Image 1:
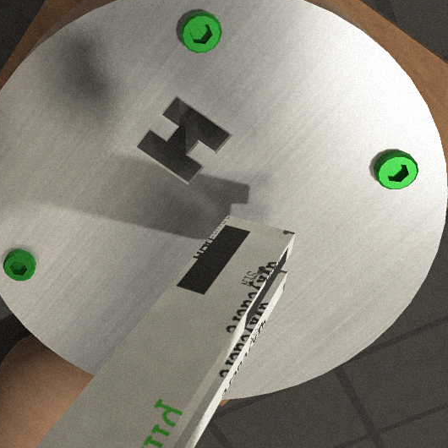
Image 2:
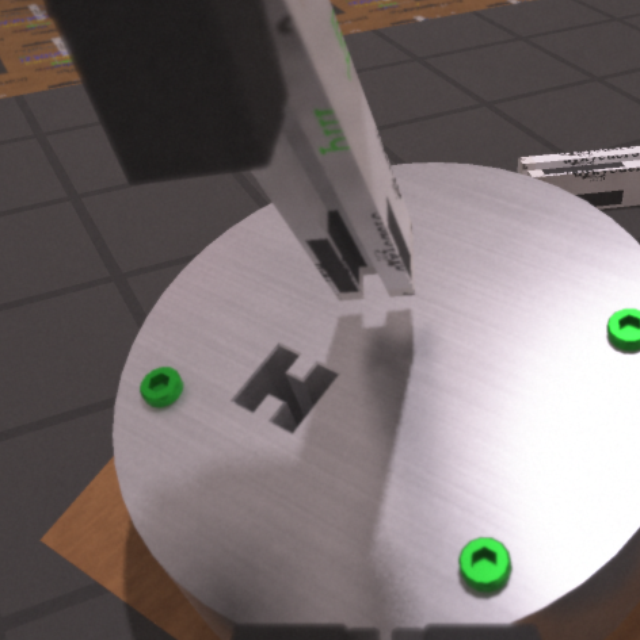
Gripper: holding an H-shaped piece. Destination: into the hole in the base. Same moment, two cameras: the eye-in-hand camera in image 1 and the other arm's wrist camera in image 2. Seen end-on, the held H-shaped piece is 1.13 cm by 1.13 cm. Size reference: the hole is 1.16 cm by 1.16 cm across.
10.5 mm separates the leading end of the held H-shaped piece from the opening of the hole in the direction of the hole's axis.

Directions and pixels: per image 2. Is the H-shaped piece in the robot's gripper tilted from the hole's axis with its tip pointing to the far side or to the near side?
Far side

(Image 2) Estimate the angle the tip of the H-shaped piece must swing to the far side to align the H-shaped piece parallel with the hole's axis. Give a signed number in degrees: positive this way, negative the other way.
-21

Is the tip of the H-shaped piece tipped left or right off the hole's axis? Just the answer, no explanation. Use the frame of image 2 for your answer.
Right

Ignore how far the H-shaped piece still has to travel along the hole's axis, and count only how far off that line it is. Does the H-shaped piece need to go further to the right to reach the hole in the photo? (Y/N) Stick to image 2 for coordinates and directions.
N

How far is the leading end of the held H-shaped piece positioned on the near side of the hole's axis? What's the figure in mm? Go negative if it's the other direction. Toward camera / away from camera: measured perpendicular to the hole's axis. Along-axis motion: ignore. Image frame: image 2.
-7.9

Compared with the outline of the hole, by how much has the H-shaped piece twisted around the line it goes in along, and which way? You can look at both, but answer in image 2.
Anticlockwise, 32°.
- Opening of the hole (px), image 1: [182, 141]
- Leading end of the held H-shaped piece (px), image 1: [255, 252]
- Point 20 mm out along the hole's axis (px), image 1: [181, 187]
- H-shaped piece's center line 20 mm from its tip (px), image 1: [215, 311]
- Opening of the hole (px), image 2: [285, 386]
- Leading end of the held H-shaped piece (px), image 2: [375, 261]
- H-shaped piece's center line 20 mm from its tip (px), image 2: [349, 210]
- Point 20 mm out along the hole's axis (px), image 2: [247, 303]
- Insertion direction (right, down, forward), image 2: [0.21, 0.66, 0.72]
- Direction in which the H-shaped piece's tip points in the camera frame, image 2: [0.20, 0.34, 0.92]
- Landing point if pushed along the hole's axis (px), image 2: [388, 305]
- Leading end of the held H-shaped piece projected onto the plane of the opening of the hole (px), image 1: [250, 224]
